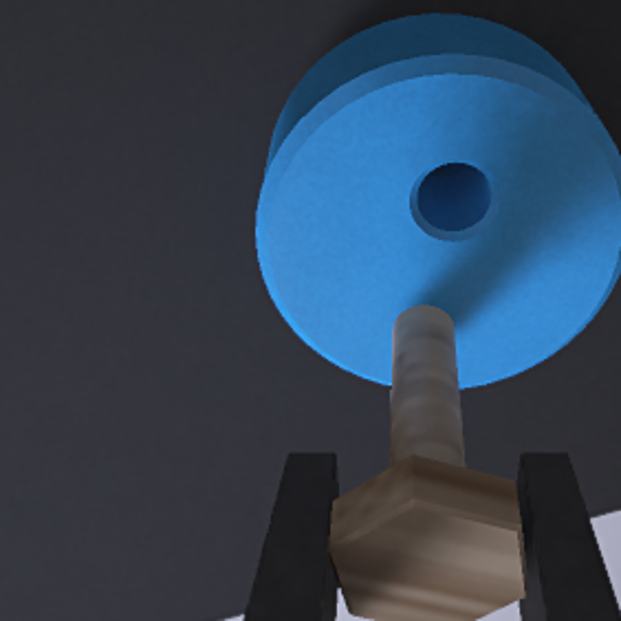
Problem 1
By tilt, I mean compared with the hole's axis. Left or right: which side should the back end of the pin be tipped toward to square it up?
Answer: Right

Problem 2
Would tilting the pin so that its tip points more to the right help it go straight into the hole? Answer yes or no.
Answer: no

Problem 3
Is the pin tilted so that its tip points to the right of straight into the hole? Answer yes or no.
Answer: yes

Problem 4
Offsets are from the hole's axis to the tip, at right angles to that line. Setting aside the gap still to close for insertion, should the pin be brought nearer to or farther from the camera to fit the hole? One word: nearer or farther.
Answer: nearer

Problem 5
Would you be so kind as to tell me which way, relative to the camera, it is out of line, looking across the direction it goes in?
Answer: Away from the camera

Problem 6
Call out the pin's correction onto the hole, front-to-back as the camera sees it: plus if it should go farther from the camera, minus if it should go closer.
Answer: -18.6 mm

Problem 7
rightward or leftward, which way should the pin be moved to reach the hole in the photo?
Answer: rightward

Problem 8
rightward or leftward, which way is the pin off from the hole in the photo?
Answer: leftward

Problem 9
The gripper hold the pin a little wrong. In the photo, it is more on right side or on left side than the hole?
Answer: Left side
